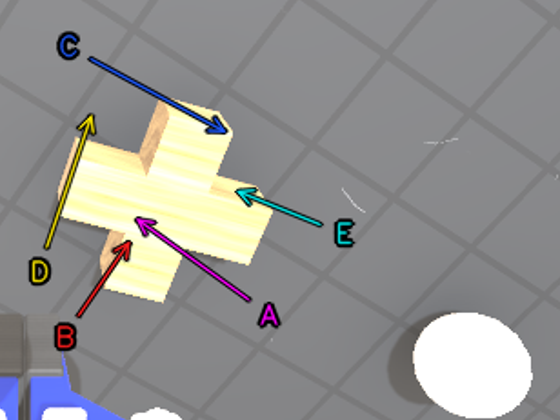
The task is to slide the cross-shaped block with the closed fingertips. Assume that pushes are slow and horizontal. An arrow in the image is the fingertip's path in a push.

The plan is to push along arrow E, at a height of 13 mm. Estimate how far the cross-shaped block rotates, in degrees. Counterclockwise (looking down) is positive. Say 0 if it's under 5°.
12
